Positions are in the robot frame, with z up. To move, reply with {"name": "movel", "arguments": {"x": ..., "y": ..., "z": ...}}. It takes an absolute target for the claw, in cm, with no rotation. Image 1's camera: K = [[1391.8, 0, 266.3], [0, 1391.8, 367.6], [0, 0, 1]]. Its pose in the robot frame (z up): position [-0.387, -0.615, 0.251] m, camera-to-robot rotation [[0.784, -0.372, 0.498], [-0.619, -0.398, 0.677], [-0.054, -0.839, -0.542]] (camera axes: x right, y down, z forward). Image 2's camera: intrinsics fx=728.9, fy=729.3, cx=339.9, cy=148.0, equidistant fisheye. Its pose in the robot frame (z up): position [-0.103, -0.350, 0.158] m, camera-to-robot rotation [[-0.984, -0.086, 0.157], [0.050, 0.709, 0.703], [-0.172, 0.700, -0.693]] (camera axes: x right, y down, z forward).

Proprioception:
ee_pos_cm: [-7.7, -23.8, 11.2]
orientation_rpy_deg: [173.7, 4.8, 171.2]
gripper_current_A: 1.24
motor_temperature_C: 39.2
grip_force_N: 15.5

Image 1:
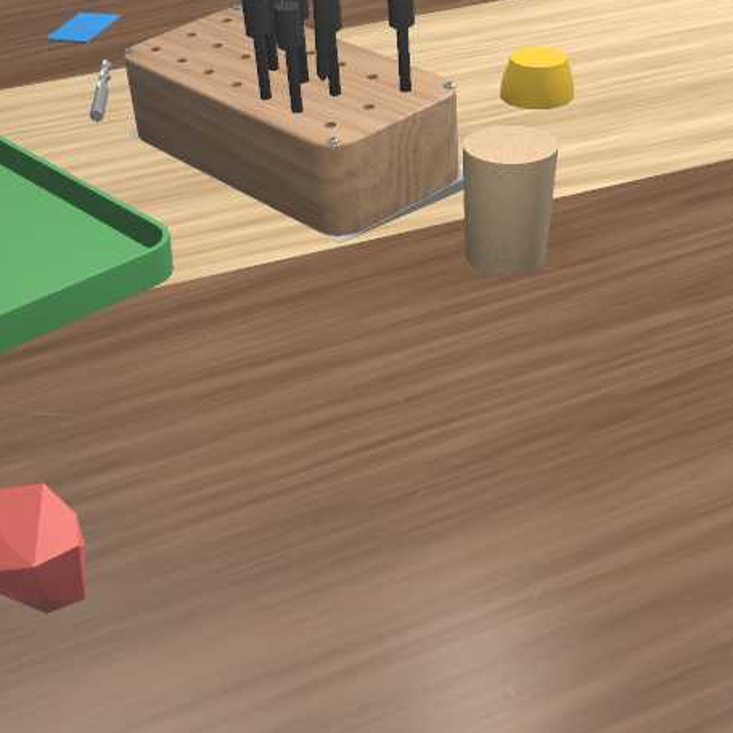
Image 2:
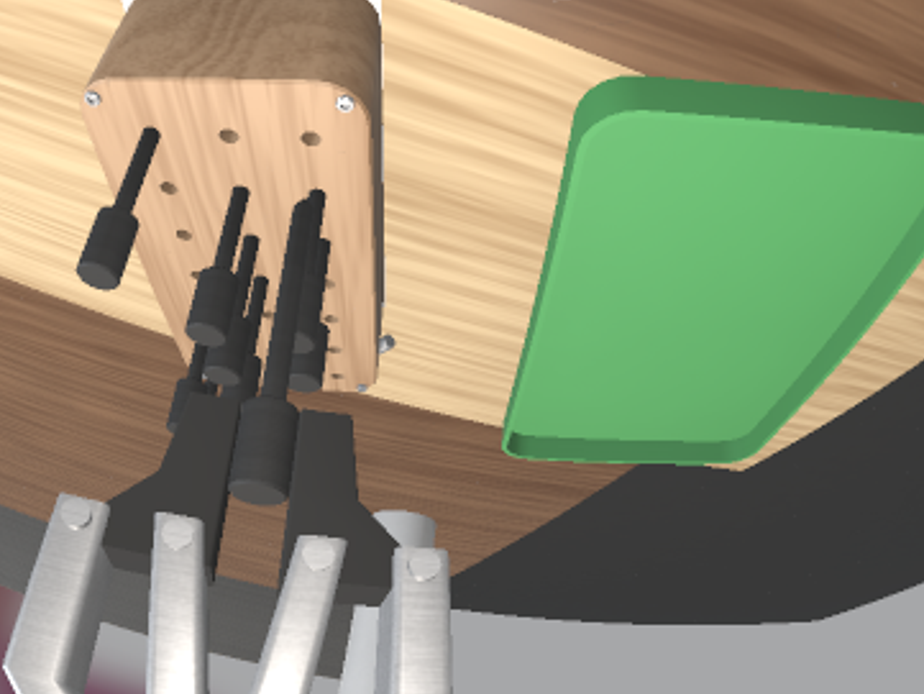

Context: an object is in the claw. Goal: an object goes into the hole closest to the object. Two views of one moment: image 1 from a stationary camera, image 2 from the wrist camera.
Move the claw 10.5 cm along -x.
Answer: {"name": "movel", "arguments": {"x": -18.2, "y": -23.8, "z": 11.2}}
